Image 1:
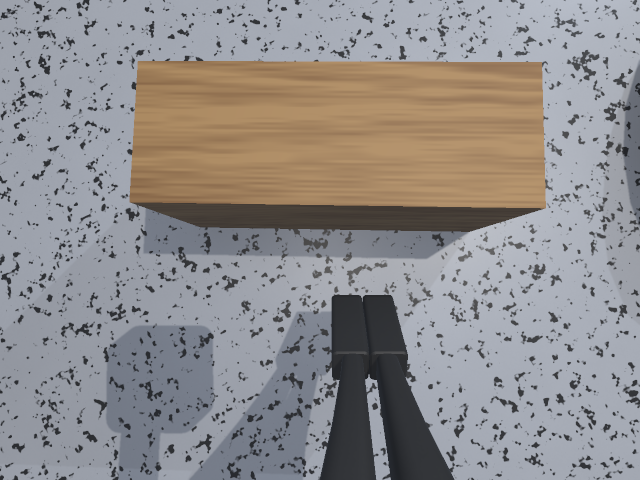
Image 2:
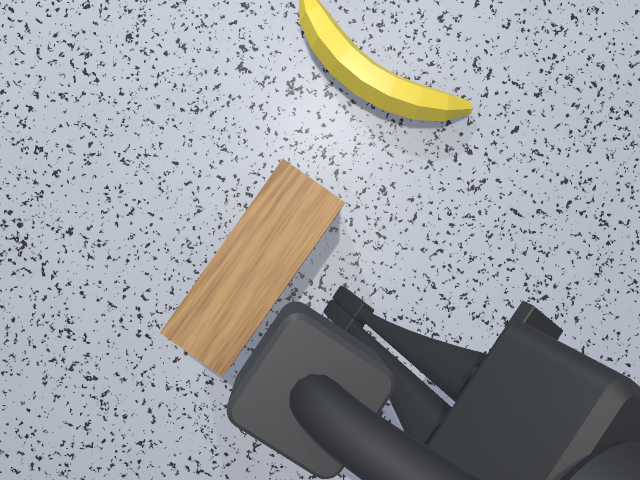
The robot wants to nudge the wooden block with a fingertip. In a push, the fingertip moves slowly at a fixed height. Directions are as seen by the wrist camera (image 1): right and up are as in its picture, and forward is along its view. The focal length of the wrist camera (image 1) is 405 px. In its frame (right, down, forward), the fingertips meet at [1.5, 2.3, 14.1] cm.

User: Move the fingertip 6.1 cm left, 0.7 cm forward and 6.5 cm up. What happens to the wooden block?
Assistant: It slides, and turns clockwise by about 25° (seen from above).

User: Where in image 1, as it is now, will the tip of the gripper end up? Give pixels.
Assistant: [192, 124]

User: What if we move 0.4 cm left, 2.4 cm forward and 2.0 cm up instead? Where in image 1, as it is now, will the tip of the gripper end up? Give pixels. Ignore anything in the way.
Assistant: [347, 248]
